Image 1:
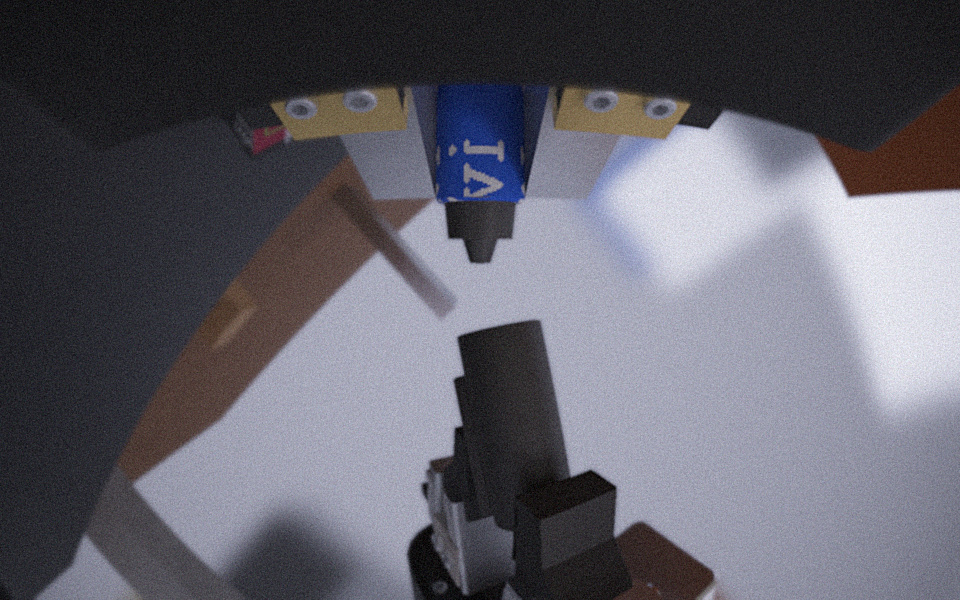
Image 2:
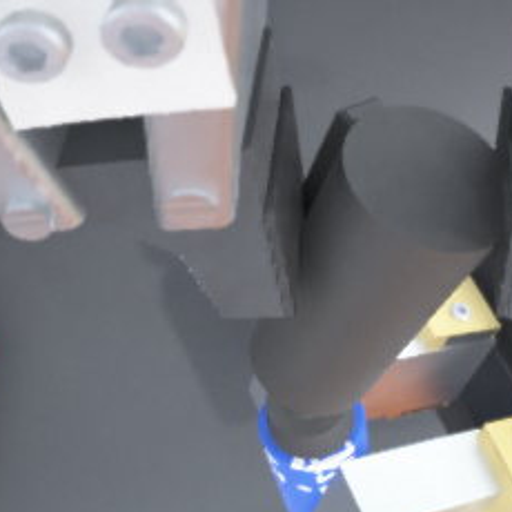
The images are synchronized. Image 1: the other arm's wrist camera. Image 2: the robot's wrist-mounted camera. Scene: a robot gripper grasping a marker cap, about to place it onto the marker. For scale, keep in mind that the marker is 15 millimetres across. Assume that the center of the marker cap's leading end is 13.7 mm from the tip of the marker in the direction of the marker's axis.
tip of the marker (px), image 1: [480, 262]
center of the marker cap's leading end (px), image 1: [498, 328]
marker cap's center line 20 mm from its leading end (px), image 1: [517, 421]
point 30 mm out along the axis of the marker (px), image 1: [480, 396]
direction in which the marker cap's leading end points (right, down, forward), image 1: [-0.19, -0.97, 0.15]
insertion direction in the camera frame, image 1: [0.00, -0.99, -0.17]
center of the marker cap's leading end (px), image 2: [313, 356]
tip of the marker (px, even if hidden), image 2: [303, 384]
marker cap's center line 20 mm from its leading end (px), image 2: [359, 284]
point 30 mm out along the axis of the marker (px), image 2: [278, 271]
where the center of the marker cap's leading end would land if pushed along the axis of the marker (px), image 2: [321, 400]
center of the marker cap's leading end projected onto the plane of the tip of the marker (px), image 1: [499, 263]
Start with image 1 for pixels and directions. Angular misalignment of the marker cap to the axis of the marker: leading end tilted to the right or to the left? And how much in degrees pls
12° left
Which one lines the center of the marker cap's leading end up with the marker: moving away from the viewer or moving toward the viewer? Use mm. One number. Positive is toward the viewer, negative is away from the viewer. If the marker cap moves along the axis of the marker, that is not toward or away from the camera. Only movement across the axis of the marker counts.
-1.4
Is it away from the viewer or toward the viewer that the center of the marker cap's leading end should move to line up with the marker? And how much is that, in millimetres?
1.4 mm away
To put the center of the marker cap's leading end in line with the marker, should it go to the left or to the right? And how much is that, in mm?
3.9 mm left
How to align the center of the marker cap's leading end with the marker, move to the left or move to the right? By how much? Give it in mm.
3.9 mm left
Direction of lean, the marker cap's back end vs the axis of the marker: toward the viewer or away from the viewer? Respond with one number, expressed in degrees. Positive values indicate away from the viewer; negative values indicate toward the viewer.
-18
